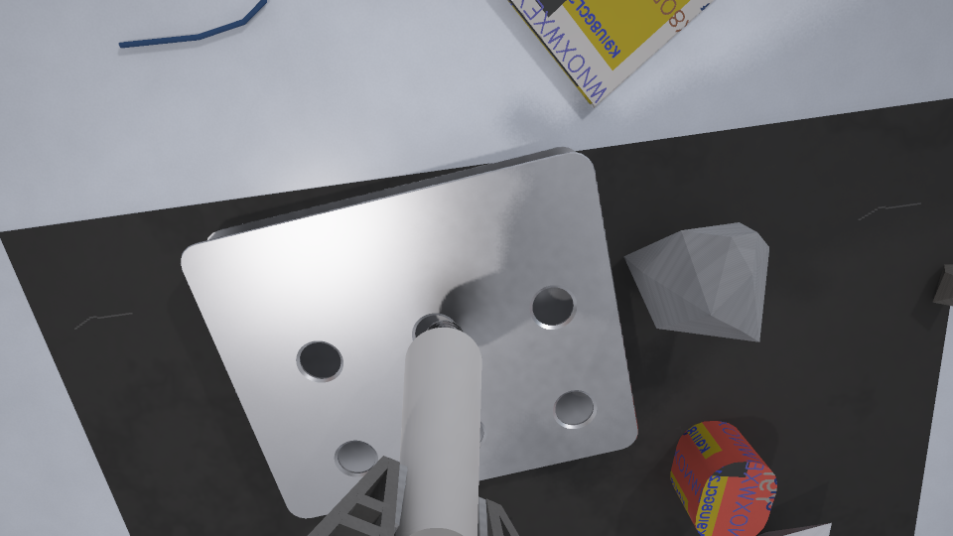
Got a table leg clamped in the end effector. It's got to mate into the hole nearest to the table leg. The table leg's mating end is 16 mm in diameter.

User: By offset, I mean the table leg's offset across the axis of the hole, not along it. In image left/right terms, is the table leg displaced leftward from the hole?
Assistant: No

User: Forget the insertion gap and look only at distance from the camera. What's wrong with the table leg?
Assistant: Too close to the camera.

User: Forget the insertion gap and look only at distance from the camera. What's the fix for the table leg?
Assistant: Move it away from the camera.

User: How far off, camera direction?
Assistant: 3.4 mm too close to the camera.
